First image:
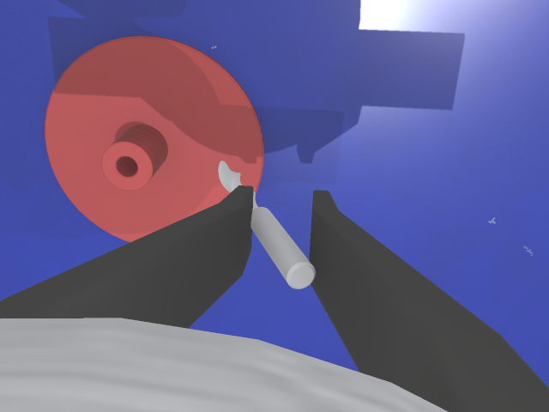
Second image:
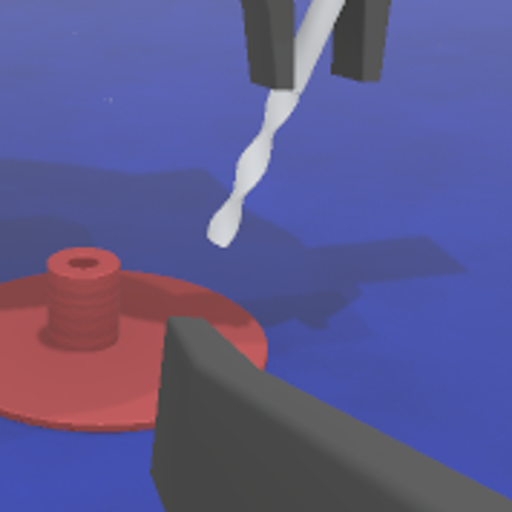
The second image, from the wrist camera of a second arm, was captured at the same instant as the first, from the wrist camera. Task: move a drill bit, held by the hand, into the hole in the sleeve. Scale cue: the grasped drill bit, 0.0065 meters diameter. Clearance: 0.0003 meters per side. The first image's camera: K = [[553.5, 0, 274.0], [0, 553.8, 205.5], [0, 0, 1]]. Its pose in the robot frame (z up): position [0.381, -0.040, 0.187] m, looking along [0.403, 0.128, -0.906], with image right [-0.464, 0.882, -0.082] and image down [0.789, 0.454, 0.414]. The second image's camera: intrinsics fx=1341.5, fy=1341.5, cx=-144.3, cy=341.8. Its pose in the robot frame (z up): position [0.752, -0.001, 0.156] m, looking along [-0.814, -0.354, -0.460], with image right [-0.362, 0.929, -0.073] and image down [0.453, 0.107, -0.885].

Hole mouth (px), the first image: x=126, y=167
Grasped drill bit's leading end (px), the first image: x=224, y=169
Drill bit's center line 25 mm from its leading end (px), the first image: x=245, y=198
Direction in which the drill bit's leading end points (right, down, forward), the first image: [-0.31, -0.38, 0.87]
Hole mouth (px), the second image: x=83, y=261
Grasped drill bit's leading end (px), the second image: x=216, y=242
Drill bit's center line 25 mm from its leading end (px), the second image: x=261, y=145
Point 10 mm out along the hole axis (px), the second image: x=83, y=222
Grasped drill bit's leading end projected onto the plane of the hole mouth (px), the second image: x=216, y=245
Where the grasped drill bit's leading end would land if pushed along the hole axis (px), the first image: x=225, y=168
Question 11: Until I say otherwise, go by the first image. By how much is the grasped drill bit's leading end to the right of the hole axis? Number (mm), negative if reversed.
32.4
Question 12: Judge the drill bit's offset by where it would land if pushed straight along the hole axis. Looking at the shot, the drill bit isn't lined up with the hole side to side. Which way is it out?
Right
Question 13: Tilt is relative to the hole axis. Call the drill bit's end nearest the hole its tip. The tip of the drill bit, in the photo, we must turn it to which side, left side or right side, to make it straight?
right
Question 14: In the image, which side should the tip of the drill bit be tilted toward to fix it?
Right
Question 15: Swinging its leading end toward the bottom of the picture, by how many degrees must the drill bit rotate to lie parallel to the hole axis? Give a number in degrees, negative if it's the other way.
-1
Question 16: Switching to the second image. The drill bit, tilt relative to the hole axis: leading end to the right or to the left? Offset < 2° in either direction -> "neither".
Left
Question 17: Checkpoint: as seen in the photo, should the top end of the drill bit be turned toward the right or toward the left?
left
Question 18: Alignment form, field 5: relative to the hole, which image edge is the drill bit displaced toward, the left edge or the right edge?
Right edge
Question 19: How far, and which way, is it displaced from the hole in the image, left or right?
30.7 mm right
